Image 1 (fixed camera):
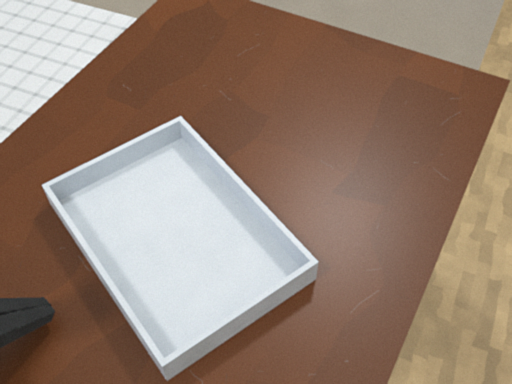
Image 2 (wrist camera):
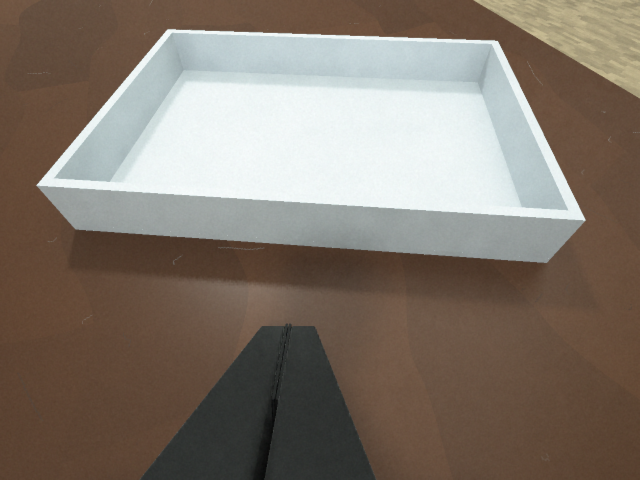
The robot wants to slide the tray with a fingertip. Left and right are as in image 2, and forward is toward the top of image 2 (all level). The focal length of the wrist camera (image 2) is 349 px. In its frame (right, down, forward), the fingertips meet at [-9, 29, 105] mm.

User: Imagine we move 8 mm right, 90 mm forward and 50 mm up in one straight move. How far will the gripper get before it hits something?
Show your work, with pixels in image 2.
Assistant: Path of the gripper's tip: [288, 336] to [315, 28]
Height above the table: 9 mm to 59 mm
Nothing is in the way.
Answer: All the way

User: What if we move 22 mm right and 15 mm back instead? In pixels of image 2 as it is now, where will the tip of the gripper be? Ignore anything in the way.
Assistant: [365, 390]

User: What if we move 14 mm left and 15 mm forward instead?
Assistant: [249, 292]
